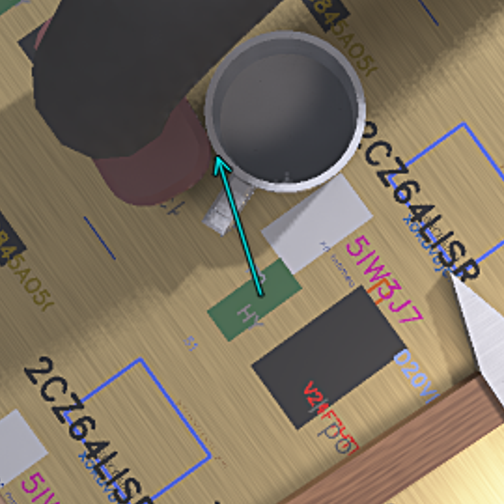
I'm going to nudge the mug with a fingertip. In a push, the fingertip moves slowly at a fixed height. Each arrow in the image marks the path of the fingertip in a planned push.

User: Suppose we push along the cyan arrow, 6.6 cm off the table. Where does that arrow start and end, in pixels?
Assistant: From (260, 294) to (218, 158)

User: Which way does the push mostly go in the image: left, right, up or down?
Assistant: up

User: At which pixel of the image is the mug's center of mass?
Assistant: (279, 127)

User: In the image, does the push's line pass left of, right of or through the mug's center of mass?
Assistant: Left of it

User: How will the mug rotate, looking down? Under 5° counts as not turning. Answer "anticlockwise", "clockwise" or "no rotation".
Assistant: clockwise
